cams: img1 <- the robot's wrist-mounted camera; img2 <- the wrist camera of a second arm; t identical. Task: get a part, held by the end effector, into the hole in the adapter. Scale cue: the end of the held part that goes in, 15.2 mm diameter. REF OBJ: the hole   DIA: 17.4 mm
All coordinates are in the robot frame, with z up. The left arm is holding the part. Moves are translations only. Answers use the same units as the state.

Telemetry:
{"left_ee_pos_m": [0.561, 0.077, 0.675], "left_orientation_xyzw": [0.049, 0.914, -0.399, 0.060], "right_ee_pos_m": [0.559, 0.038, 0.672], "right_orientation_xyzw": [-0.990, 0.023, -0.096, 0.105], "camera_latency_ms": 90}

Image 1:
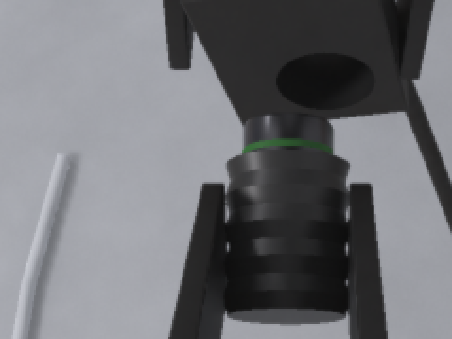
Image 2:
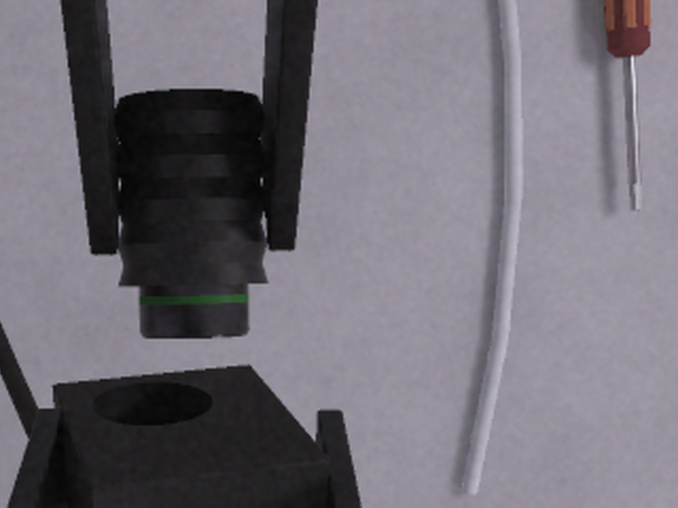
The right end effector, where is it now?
[0.559, 0.038, 0.672]
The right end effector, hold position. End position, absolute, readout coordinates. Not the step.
[0.559, 0.038, 0.672]
